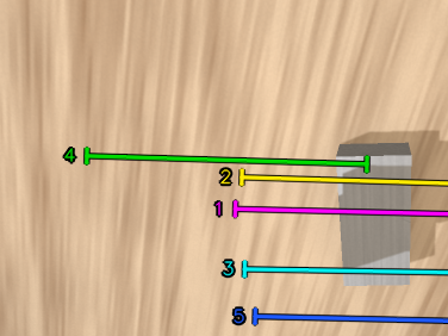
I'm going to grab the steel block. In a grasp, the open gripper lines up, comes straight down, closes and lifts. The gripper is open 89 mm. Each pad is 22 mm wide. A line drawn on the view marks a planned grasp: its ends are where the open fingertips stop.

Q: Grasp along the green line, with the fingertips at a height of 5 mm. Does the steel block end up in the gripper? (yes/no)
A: no
